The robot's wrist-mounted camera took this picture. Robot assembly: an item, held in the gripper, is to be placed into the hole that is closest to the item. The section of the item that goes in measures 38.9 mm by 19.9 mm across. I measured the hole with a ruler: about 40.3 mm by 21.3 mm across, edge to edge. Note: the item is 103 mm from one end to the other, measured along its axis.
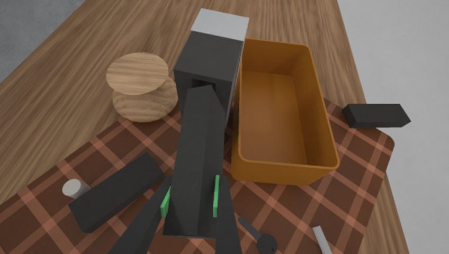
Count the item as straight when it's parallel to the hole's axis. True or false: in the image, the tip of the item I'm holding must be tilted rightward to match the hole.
True

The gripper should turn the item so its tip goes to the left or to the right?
So the tip goes to the right.

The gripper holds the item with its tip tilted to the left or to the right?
The tip is tilted to the left.

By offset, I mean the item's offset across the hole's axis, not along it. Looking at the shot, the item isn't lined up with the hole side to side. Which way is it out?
Right

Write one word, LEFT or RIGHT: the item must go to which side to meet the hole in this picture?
LEFT

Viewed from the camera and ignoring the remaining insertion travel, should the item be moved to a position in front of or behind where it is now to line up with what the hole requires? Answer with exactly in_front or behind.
behind

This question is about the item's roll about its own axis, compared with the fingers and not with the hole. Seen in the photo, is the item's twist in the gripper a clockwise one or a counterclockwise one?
It's a counterclockwise twist.

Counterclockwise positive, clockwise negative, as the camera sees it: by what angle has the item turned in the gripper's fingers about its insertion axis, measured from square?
16°

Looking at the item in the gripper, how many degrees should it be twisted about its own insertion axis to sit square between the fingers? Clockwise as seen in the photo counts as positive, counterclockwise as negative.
16°

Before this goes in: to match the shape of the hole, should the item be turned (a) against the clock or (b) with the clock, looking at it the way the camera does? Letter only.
b

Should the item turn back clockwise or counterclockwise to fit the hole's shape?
clockwise
